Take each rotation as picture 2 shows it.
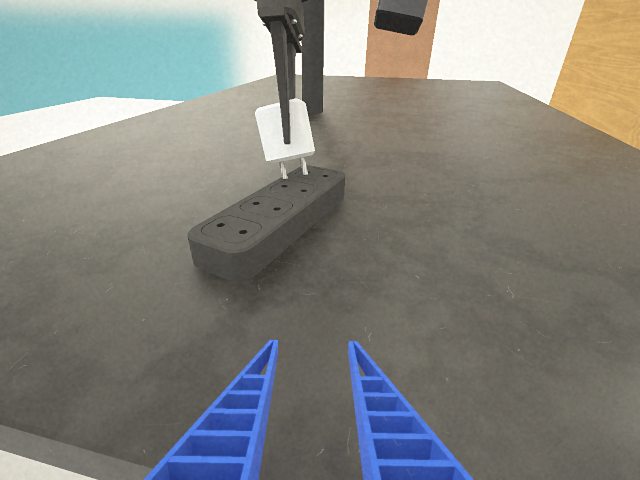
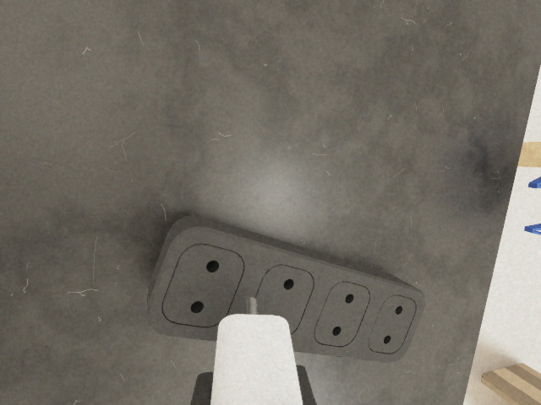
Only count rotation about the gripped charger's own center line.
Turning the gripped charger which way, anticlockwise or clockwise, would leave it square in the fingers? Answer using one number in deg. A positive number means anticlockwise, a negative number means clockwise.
7
